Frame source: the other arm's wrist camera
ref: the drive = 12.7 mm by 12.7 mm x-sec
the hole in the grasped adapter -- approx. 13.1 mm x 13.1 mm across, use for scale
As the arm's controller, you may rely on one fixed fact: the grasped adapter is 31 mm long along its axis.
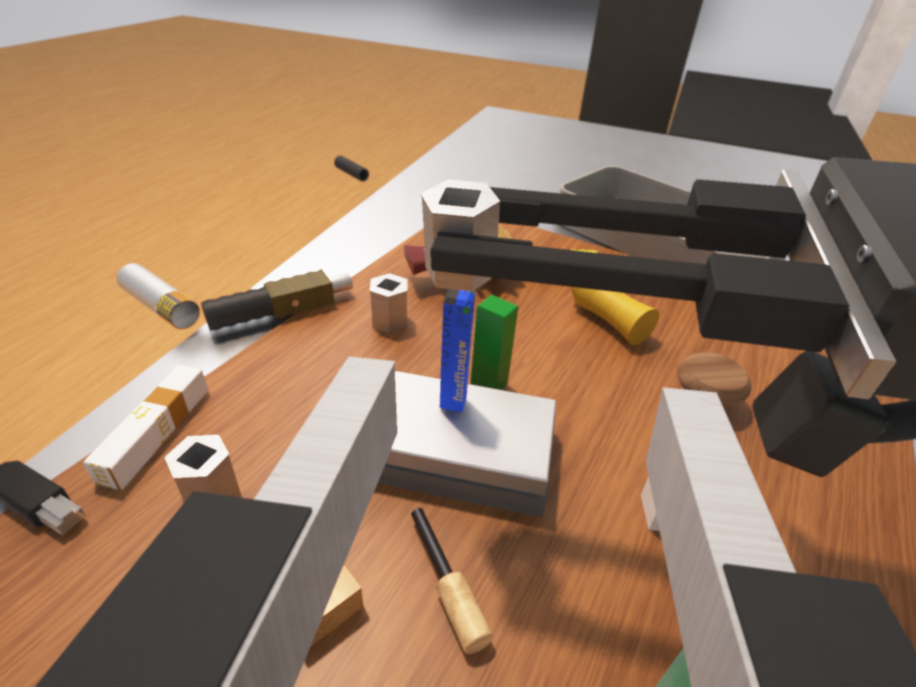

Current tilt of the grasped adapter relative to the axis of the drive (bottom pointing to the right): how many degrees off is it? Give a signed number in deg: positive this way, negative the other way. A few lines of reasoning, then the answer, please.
Bottom at (460, 271)
30 mm back along its center line: (460, 200)
If it were straight, that would be at (465, 197)
The difference has a component of 4.8 px to the left
At about 2.87 px/mm, that's 4.8 / 2.87 = 1.7 mm
Its rear end leans asin(1.7 / 30) = 3° that way, so its bottom points to the right
Answer: +3

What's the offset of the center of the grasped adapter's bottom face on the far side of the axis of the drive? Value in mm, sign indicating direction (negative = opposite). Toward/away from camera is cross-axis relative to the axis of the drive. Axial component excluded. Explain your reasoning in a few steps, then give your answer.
Bottom at (460, 271), drive at (459, 293)
Gap along the axis ≈ 27.7 mm
Pushed straight on, it lands at (457, 329)
Its miss has a component of 35.2 px nearer to the camera
Scale that way ≈ 1.33 px/mm
Offset = 35.2 / 1.33 = 26.5 mm
Answer: -26.5

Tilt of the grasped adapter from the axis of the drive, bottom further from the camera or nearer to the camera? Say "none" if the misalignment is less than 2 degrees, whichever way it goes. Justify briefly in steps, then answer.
If it were straight, the grasped adapter would be seen about 59° from end-on
It's seen about 55° from end-on
Its rear end leans 59 - 55 = 4° nearer to the camera, so its bottom points further from the camera
Answer: further

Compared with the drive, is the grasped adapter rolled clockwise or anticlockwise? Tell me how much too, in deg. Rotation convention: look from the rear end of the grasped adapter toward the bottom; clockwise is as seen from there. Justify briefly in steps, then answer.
Across its bottom, its midline runs from (427, 267) to (494, 275)
Matched to the drive, that would run from (427, 267) to (494, 275)
So it's rolled about 0°
Answer: 0 degrees

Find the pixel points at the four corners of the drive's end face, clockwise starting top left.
(451, 286), (473, 289), (468, 302), (445, 298)

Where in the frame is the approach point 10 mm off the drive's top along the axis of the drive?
(460, 274)

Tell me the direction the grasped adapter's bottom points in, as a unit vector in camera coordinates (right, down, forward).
[0.01, 0.74, 0.68]

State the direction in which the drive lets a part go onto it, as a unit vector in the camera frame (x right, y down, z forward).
[-0.05, 0.78, 0.62]

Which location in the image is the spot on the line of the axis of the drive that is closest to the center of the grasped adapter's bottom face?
(463, 238)
